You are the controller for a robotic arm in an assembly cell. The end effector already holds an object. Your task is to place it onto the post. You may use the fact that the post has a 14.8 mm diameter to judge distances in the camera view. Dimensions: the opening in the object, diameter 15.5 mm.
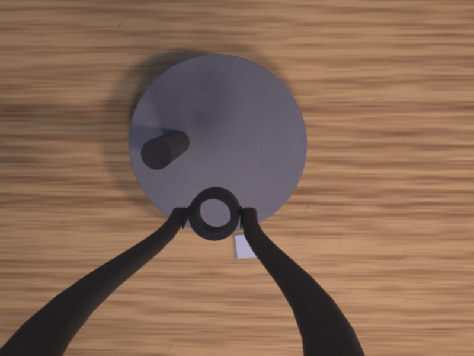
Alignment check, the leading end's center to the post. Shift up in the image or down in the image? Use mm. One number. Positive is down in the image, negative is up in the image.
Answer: -26
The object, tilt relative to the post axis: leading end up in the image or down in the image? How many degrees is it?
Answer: 3° down
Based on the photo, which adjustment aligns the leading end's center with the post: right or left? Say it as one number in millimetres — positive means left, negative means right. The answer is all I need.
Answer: +29
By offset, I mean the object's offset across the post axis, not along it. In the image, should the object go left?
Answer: Yes
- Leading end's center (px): (216, 211)
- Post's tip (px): (156, 154)
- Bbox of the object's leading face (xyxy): [191, 186, 240, 234]
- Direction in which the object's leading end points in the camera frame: [0.08, -0.15, 0.99]
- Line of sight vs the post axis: 16°
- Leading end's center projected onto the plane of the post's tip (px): (217, 208)
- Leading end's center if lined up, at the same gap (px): (153, 155)
